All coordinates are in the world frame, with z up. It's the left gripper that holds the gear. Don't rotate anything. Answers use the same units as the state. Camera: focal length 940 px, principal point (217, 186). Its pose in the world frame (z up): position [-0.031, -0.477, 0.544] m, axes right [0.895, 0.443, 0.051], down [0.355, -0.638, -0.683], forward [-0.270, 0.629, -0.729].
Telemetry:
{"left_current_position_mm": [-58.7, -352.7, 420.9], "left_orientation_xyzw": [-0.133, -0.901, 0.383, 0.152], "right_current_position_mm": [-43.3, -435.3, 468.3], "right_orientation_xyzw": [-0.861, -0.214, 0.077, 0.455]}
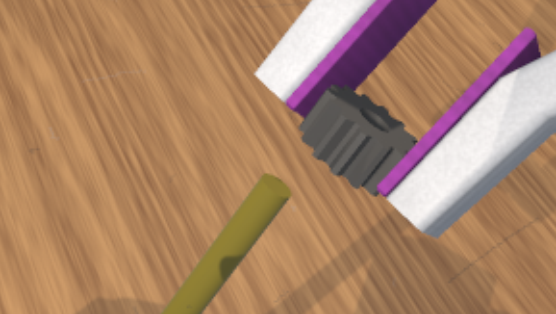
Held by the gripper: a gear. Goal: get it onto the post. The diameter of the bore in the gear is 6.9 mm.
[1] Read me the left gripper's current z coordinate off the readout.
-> 420.9 mm
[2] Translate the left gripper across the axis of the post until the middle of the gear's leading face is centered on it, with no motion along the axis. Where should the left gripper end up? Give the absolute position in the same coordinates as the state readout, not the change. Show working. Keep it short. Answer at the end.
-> Now at [-58.7, -352.7, 420.9]
Move by [-5.9, -8.3, 6.5]
x: -58.7 - 5.9 = -64.6
y: -352.7 - 8.3 = -361.0
z: 420.9 + 6.5 = 427.4
Final answer: [-64.6, -361.0, 427.4]
